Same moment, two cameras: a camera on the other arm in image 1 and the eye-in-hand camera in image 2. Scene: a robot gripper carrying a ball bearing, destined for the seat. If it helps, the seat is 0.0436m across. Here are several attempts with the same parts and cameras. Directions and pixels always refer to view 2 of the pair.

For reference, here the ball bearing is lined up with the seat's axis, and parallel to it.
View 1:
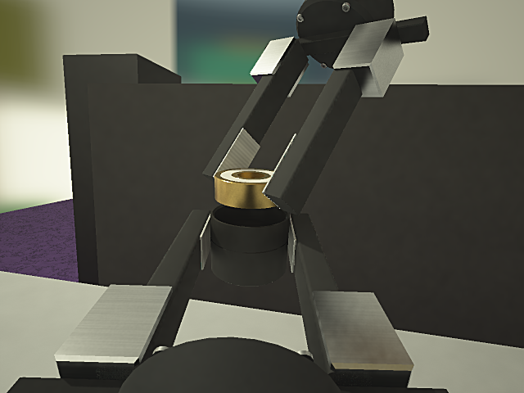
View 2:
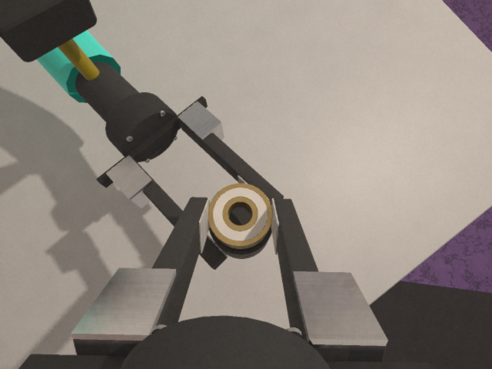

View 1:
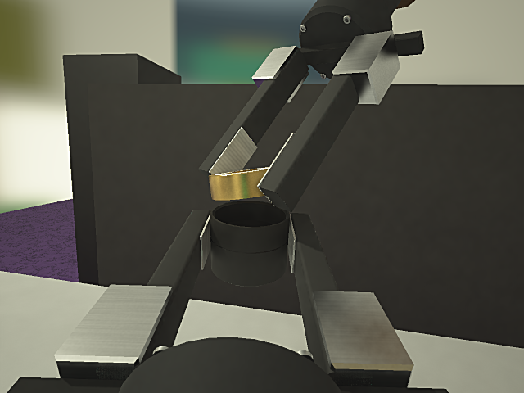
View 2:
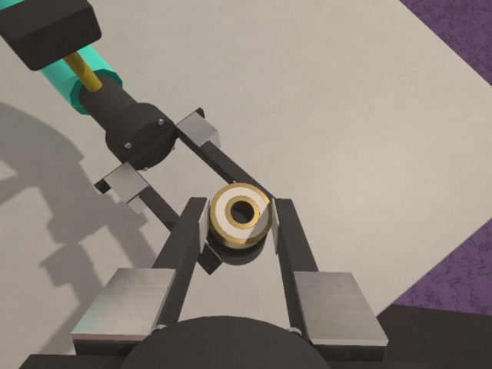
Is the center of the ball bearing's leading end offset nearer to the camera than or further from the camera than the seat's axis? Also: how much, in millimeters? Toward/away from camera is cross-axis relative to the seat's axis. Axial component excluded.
Further, 0.6 mm

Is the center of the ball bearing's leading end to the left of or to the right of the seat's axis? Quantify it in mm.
Right, 2.2 mm
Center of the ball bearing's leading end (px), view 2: [238, 218]

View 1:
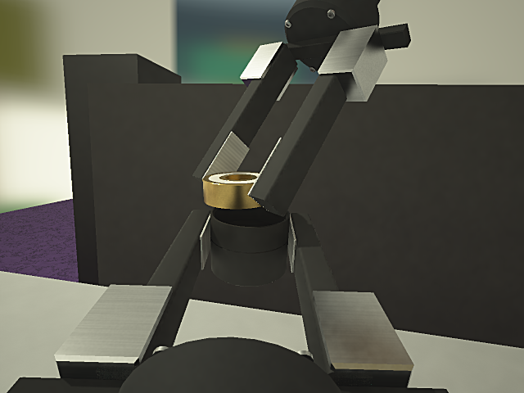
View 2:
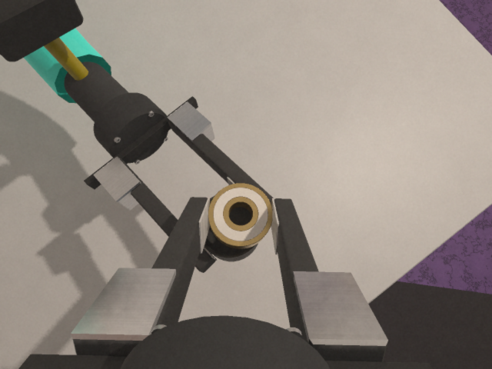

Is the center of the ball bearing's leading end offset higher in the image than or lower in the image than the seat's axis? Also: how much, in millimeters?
Higher, 2.3 mm

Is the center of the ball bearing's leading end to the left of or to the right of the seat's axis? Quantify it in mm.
Right, 7.9 mm

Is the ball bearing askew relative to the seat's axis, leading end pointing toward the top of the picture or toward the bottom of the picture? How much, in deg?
0°
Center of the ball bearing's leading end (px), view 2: [240, 218]

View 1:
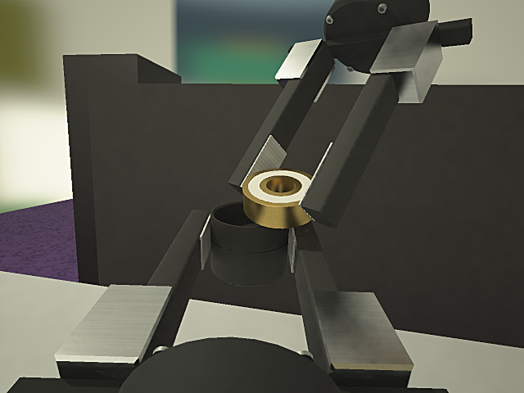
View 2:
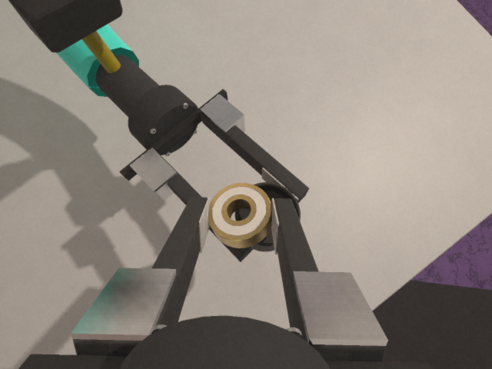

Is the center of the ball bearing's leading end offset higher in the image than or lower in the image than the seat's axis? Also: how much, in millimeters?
Lower, 6.2 mm

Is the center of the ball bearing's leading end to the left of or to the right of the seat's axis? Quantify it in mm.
Left, 18.5 mm

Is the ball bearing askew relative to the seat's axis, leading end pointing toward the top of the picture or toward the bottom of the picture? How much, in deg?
Down, 13°
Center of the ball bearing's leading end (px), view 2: [242, 218]

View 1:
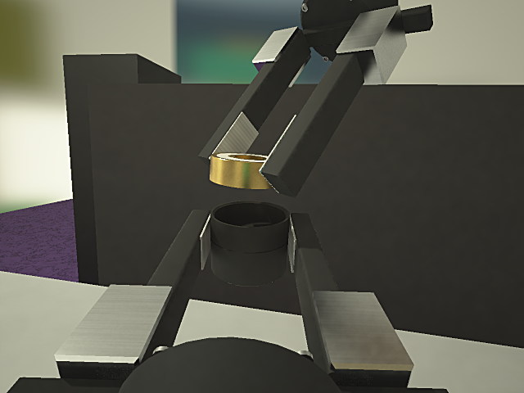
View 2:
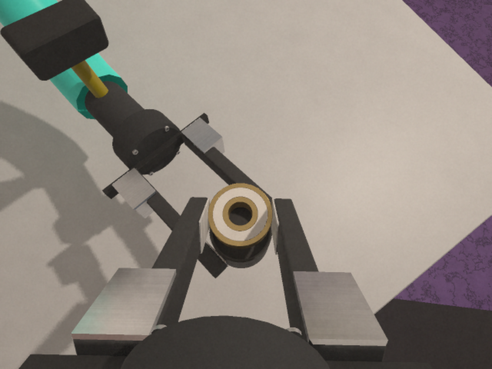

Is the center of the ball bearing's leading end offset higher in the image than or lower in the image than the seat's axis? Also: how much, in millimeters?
Higher, 3.4 mm

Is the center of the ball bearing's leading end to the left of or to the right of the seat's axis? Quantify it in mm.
Right, 0.2 mm

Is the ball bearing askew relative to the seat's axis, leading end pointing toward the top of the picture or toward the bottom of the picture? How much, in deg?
Up, 4°
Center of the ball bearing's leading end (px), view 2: [240, 218]

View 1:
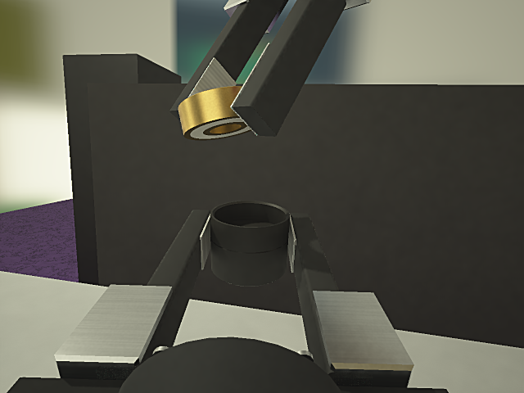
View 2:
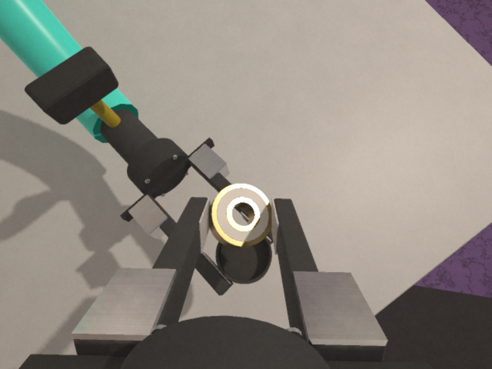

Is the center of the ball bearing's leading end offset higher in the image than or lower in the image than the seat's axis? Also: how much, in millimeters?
Higher, 19.7 mm

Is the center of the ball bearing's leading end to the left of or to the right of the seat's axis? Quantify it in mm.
Left, 0.9 mm

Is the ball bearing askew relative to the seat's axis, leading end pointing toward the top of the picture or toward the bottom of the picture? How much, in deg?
Up, 1°
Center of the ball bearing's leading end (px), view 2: [237, 217]
